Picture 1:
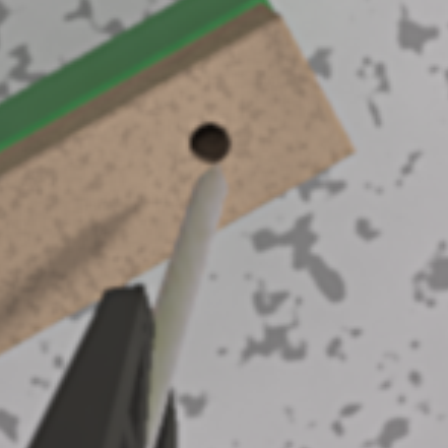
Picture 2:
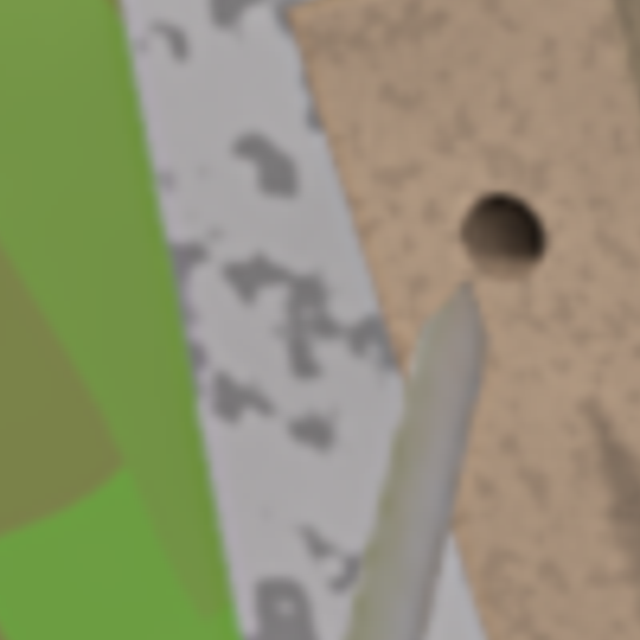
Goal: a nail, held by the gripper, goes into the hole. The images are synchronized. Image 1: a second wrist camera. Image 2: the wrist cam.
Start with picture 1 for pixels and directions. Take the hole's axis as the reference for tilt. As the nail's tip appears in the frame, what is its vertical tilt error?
Tip tilted up
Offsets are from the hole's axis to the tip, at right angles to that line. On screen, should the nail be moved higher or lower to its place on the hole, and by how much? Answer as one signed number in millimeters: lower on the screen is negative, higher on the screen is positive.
+1.5 mm
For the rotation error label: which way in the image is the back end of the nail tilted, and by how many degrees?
Left, 11°
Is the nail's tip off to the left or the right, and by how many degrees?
The right, 11°
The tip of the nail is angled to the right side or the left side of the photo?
It is angled to the right side.
